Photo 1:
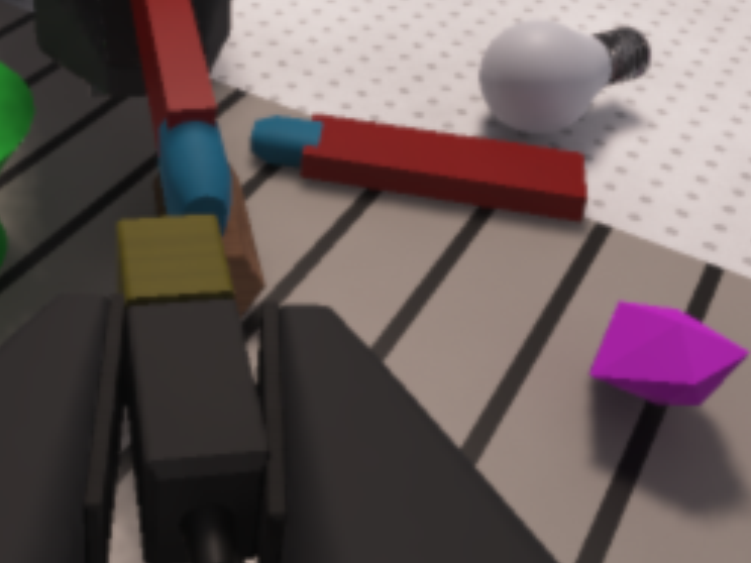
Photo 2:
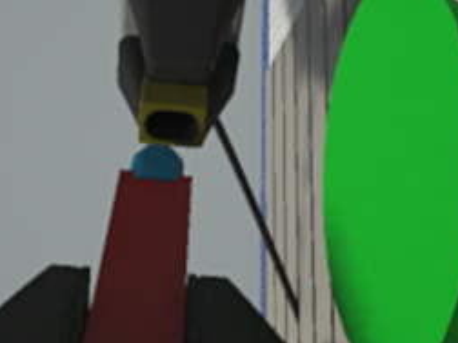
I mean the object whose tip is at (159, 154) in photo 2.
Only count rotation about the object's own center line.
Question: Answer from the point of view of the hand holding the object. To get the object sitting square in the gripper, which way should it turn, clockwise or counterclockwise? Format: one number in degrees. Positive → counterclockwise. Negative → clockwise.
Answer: 0
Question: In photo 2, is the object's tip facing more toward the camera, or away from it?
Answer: Away
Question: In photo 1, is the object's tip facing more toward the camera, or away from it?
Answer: Toward
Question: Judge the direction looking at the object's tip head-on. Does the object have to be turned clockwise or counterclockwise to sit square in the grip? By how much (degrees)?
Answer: 0°
